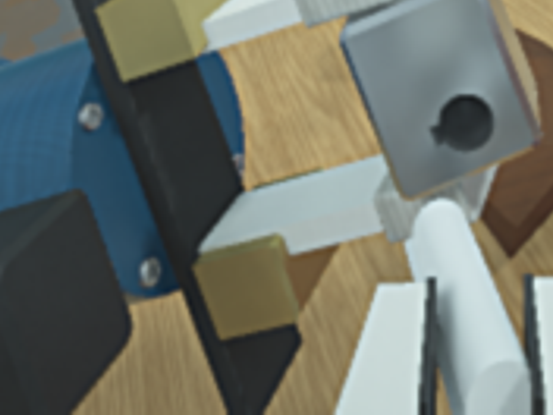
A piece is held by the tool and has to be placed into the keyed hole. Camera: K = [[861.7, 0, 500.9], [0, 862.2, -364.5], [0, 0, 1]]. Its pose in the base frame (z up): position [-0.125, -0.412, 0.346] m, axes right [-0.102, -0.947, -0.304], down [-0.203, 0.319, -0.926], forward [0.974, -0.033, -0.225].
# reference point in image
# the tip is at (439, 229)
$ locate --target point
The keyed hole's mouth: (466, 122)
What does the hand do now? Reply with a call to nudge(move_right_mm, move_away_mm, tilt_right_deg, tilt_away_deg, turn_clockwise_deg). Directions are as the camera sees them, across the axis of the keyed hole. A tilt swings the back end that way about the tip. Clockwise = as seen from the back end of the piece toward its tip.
nudge(3.5, -13.1, -13, 6, -1)

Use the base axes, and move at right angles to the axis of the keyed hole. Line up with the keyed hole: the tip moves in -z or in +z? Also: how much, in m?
0.0103 m +z

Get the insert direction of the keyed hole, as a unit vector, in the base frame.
[0.96, 0.00, -0.27]

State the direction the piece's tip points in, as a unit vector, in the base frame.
[0.93, 0.26, -0.28]

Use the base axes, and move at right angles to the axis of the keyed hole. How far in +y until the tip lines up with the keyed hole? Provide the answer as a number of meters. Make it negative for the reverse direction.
-0.0083

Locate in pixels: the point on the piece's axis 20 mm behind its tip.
(462, 294)

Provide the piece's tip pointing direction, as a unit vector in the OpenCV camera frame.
[-0.25, 0.15, 0.96]

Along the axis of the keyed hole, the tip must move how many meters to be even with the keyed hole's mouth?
0.0115 m

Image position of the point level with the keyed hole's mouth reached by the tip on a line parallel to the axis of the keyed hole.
(442, 191)

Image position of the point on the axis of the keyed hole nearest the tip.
(464, 155)

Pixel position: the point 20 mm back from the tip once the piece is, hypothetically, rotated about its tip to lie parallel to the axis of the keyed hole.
(432, 310)

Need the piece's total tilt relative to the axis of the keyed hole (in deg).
15
